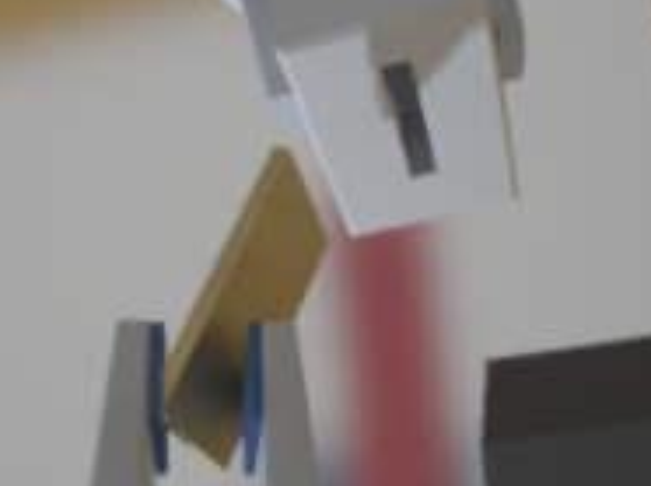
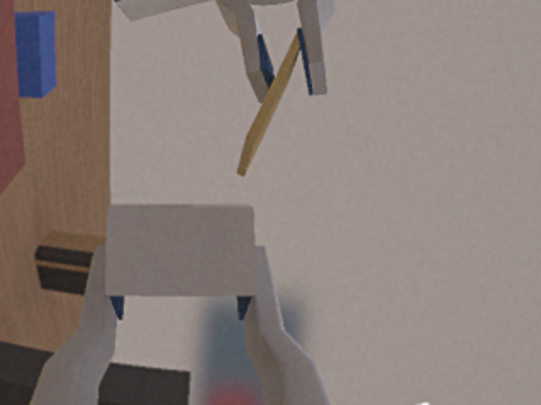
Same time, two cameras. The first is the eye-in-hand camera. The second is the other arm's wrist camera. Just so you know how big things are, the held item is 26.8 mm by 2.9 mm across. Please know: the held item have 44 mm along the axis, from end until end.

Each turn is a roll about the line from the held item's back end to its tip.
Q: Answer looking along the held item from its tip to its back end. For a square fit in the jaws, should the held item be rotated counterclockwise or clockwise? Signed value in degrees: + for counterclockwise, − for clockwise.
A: 21
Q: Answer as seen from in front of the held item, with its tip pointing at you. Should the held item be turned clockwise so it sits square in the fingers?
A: no
